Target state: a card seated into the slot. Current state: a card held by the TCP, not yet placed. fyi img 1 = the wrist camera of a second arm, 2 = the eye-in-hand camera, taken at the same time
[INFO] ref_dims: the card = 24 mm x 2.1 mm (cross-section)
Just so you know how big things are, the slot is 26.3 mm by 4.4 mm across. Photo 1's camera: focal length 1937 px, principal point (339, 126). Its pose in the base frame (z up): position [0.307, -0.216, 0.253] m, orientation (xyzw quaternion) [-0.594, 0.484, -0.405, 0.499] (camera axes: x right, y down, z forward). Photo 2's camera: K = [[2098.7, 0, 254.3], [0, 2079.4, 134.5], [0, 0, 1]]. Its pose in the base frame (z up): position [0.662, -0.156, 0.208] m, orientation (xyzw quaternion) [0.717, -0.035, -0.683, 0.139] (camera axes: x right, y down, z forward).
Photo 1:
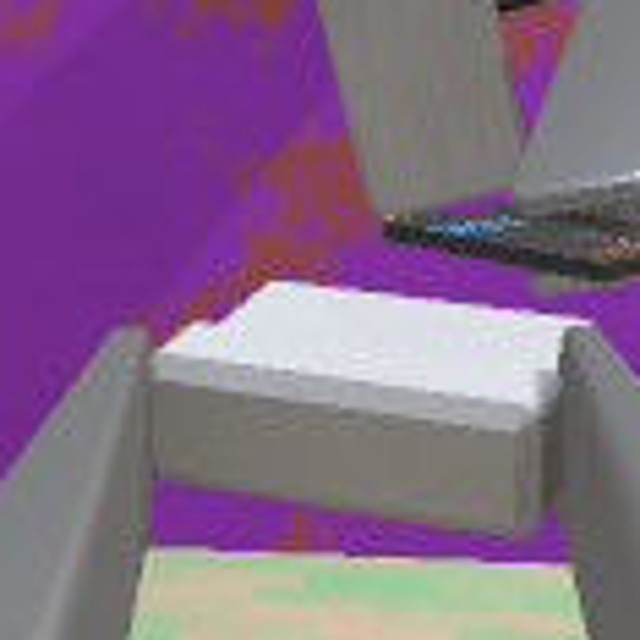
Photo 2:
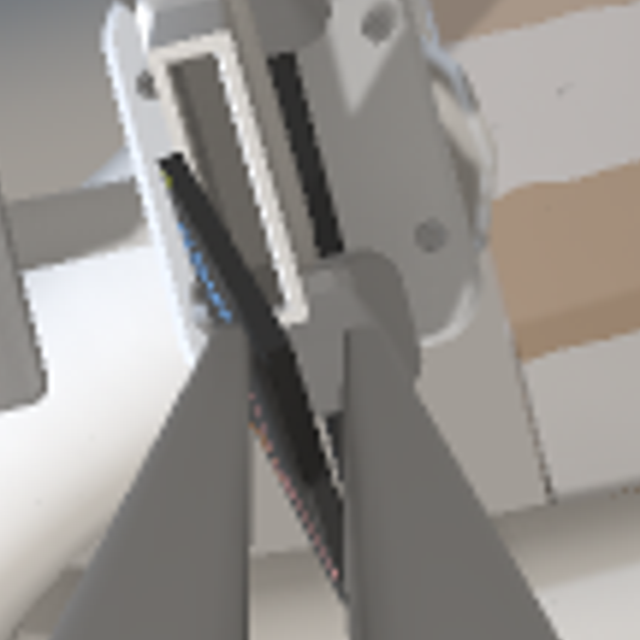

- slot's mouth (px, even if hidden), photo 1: (425, 342)
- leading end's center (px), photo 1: (490, 250)
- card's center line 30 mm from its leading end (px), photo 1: (609, 230)
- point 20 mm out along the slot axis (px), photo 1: (488, 270)
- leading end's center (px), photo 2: (207, 272)
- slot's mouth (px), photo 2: (229, 188)
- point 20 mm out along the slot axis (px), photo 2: (231, 265)
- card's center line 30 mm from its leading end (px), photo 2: (311, 465)
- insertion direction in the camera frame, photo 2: [-0.02, -0.30, 0.95]
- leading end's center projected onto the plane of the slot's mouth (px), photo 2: (207, 195)
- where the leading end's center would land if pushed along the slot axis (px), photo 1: (427, 319)

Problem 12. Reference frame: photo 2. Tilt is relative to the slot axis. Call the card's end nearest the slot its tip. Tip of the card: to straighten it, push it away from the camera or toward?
Away

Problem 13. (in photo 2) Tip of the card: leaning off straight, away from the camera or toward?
Toward

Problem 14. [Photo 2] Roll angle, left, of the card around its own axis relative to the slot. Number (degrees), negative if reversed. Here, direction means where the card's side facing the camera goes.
2

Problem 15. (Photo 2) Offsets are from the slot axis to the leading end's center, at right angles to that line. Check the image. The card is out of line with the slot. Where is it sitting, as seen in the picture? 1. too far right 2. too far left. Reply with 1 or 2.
2

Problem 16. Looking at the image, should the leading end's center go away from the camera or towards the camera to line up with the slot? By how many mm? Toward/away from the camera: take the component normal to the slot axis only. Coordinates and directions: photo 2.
towards, 1 mm

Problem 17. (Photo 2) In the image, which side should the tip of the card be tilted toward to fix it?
Right

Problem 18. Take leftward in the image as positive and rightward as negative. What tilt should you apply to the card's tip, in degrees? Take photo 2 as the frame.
-14°

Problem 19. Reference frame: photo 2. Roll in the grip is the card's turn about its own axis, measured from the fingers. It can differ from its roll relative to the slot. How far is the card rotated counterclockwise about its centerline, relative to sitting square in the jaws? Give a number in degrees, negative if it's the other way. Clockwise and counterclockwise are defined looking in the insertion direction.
15
